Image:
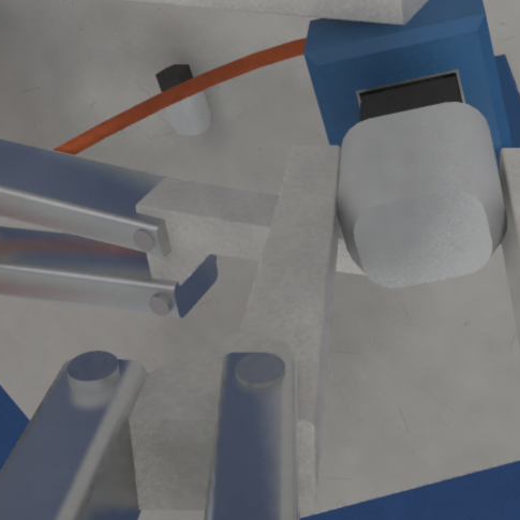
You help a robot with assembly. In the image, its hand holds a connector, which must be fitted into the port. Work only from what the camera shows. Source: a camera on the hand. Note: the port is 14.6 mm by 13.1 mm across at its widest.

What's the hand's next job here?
It's lined up and straight, so push it straight in.
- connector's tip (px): [417, 124]
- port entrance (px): [416, 122]
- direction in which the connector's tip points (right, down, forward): [0.00, -0.45, 0.89]
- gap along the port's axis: 1 mm
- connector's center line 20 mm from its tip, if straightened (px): [420, 186]
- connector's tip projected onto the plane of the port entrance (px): [417, 121]
